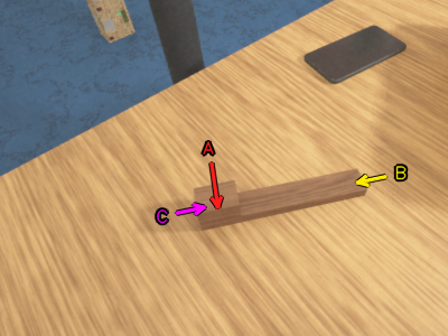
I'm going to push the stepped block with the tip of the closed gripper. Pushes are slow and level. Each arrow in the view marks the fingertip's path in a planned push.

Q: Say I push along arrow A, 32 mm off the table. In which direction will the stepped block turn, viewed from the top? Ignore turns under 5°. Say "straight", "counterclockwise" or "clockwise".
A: counterclockwise
